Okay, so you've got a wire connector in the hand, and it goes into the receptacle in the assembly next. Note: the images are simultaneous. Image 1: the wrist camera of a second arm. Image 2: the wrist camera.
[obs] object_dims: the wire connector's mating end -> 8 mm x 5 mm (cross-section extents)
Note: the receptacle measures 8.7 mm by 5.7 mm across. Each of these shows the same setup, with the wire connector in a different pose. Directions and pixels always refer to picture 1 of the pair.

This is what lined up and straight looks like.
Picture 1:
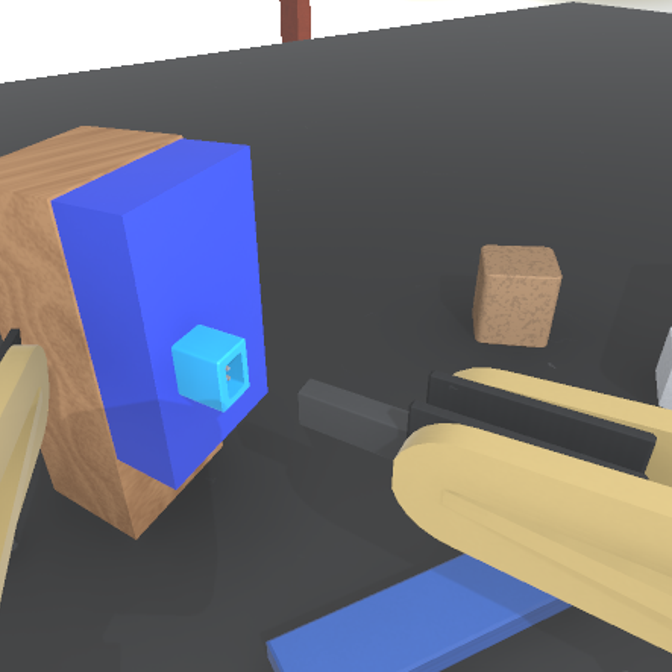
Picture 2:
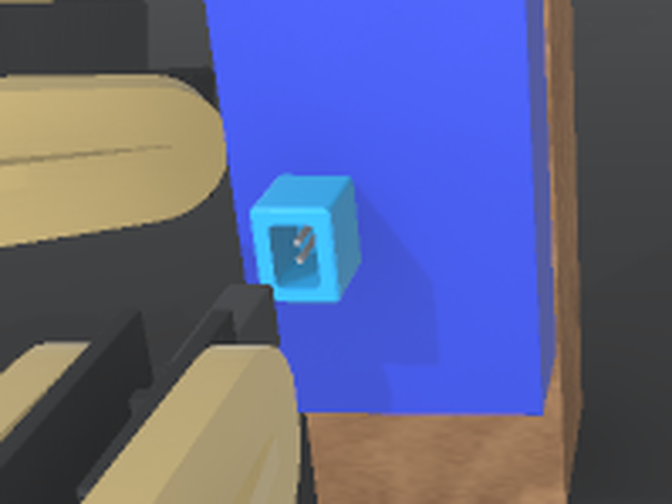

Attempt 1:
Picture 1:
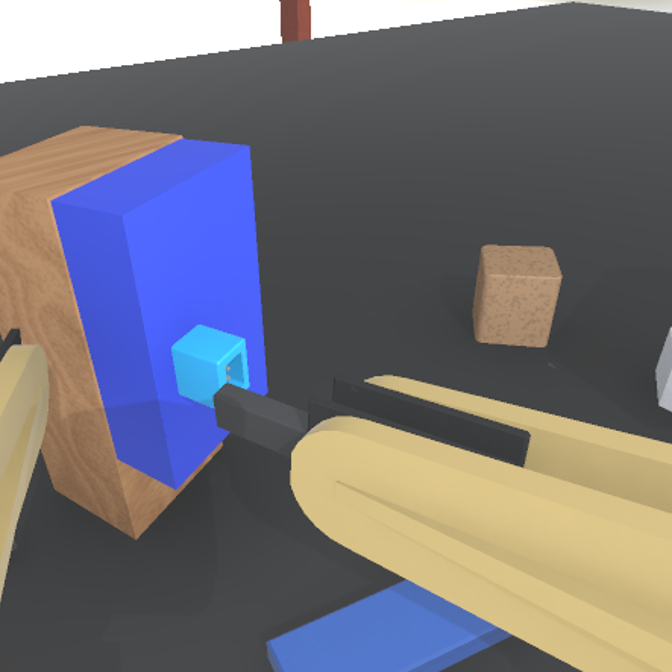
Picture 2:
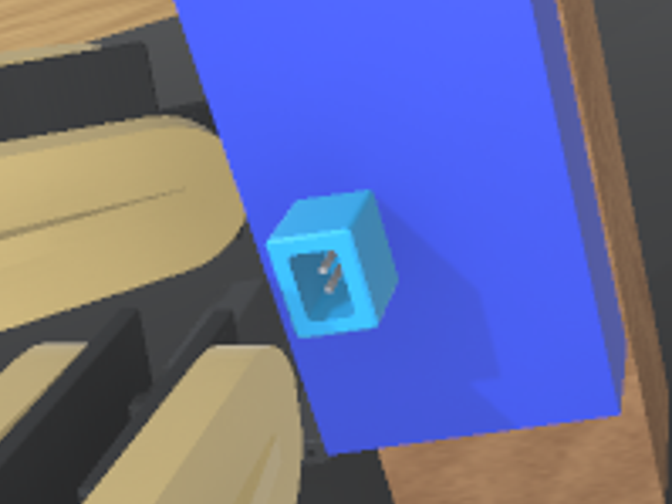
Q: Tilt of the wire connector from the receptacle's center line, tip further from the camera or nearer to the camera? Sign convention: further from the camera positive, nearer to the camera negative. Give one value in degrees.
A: 0.0
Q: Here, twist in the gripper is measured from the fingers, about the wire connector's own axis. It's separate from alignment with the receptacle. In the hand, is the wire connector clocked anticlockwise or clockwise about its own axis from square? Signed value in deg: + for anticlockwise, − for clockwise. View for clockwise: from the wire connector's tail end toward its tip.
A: +10.5
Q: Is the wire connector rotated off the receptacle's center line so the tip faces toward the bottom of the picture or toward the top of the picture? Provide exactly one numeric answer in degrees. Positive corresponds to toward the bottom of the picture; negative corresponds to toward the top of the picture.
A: 0.0
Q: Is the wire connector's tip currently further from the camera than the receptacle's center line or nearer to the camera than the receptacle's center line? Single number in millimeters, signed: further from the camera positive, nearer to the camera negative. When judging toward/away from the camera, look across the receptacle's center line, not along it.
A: -4.4
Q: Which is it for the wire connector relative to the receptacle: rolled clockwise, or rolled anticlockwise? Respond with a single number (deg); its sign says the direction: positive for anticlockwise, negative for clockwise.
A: +0.8
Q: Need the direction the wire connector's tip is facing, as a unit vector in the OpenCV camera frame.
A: [-0.79, -0.24, 0.56]

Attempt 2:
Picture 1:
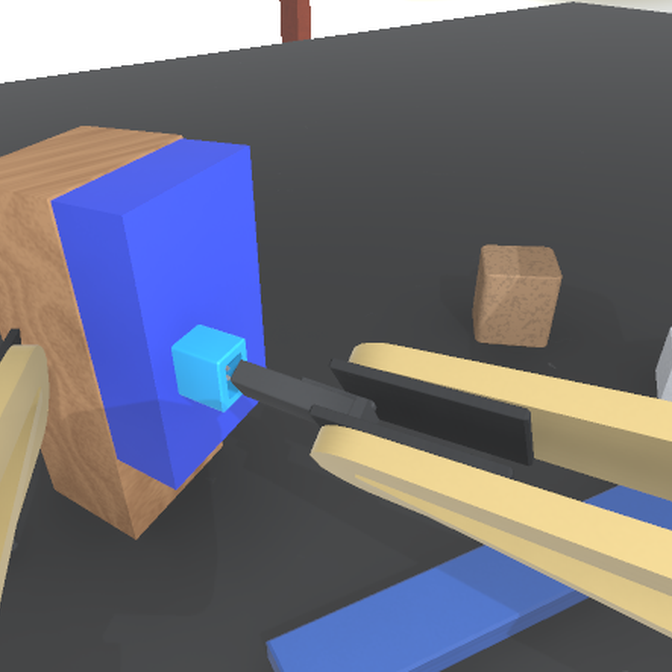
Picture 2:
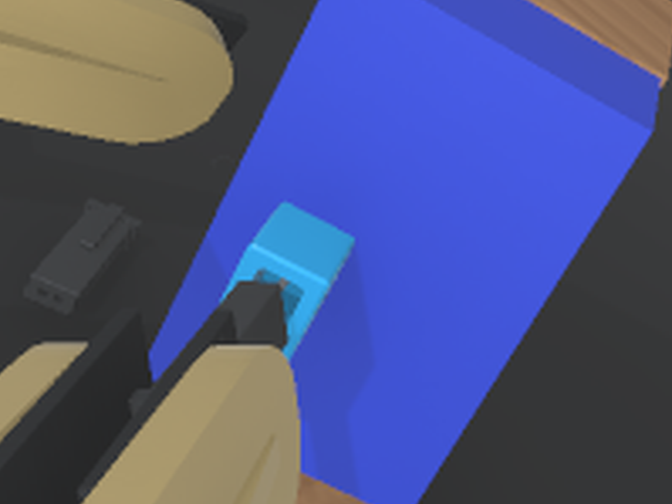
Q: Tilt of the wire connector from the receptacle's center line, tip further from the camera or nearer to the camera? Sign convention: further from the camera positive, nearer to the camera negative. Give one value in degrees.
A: +1.9
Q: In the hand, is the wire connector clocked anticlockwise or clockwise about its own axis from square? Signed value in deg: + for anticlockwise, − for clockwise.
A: 0.0
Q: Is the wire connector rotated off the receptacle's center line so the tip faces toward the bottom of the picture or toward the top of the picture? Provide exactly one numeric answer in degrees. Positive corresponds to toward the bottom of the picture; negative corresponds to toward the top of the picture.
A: -0.4
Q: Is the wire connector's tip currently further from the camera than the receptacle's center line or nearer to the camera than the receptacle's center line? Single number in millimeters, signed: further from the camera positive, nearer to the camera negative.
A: -0.2
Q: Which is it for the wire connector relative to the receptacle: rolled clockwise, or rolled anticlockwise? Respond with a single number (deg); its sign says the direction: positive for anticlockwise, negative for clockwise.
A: +30.4
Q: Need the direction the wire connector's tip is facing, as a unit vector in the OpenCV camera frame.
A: [-0.77, -0.23, 0.59]

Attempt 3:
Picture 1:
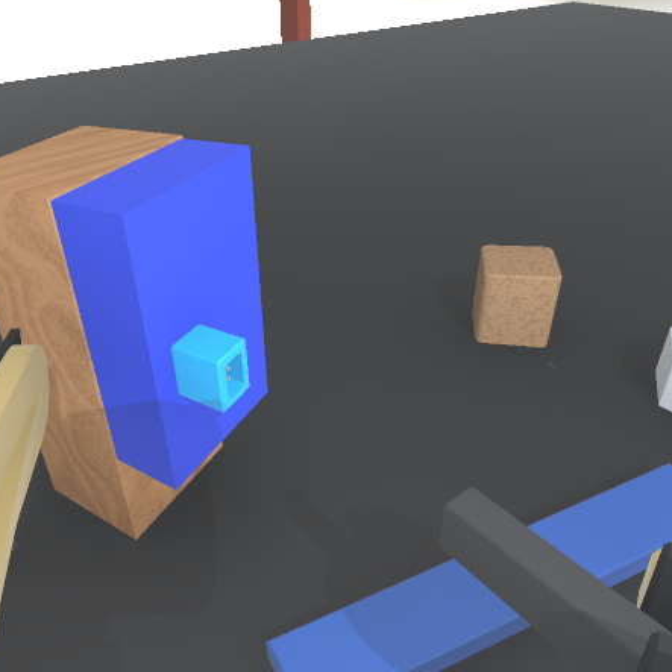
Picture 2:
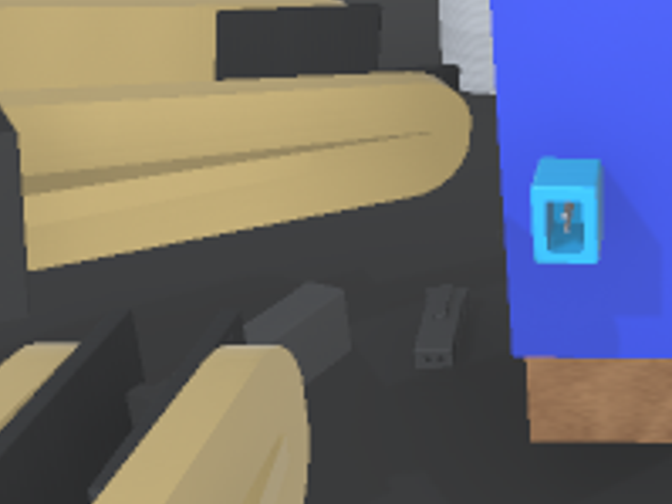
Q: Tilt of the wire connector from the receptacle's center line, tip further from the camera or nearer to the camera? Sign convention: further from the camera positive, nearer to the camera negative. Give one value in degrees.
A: +15.2
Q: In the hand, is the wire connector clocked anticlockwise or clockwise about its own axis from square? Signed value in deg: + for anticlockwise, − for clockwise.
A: +0.1
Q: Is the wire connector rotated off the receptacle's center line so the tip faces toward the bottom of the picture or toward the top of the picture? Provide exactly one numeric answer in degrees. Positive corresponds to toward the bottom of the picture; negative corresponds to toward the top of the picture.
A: -16.0
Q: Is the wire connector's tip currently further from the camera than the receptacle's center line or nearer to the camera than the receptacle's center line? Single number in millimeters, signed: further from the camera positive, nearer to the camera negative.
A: -22.9
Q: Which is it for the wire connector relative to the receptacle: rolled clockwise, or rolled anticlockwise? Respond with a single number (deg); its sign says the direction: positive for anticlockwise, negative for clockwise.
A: -0.3
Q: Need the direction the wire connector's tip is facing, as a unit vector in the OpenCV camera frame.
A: [-0.51, -0.40, 0.76]
